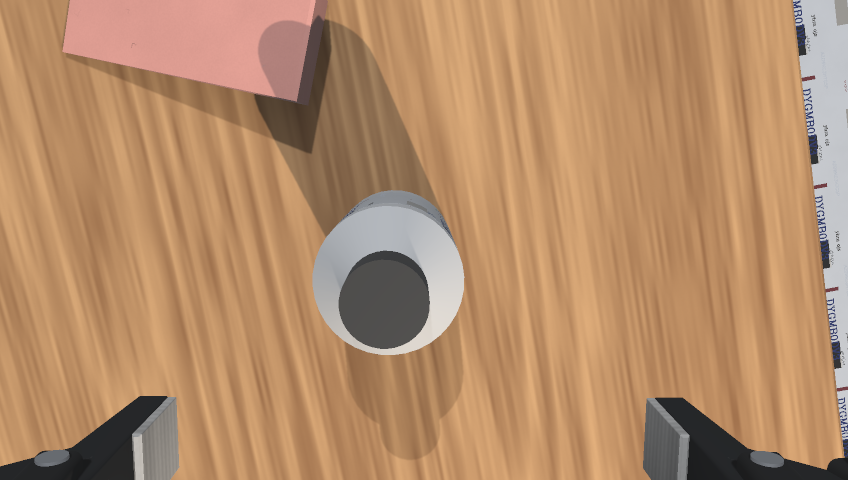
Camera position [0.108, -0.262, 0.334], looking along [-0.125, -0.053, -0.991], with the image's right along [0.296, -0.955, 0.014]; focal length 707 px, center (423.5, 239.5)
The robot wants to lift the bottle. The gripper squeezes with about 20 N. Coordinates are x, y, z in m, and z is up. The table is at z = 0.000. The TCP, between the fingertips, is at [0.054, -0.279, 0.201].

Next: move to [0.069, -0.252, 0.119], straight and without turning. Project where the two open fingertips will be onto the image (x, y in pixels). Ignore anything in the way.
[192, 254] and [492, 256]

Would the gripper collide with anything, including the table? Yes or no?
No

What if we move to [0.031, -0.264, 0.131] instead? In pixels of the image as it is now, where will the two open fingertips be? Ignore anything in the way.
[185, 394] and [495, 395]

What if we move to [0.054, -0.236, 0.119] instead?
[129, 287] and [428, 289]

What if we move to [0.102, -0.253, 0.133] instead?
[211, 152] and [538, 155]

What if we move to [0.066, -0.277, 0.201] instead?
[182, 375] and [653, 376]

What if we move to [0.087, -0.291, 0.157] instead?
[316, 258] and [677, 260]

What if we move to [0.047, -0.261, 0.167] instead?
[144, 383] and [521, 384]
